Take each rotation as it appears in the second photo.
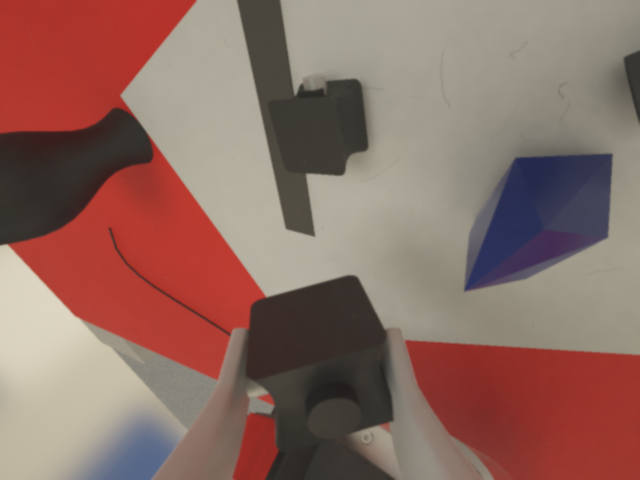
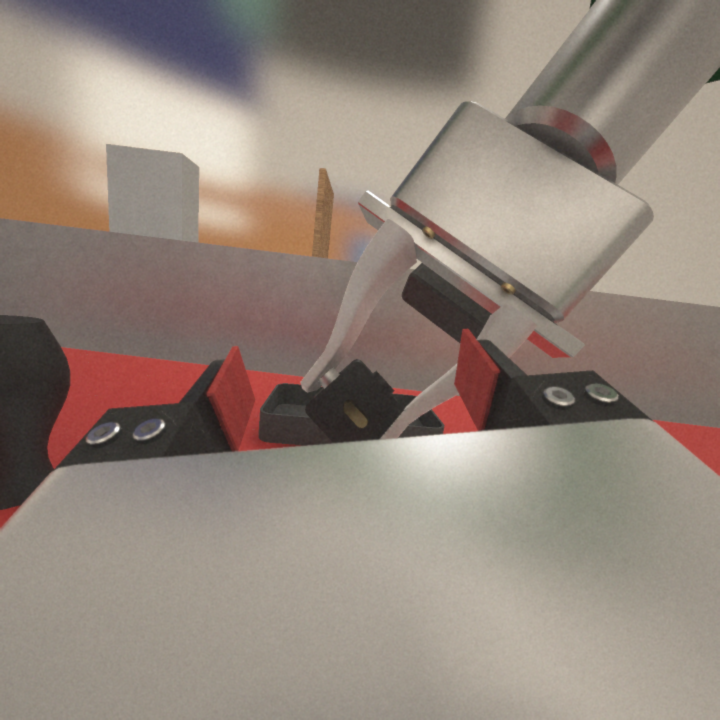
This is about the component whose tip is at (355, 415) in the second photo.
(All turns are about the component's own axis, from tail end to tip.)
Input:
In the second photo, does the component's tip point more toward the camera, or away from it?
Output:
toward
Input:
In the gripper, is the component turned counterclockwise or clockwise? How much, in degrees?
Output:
8° clockwise
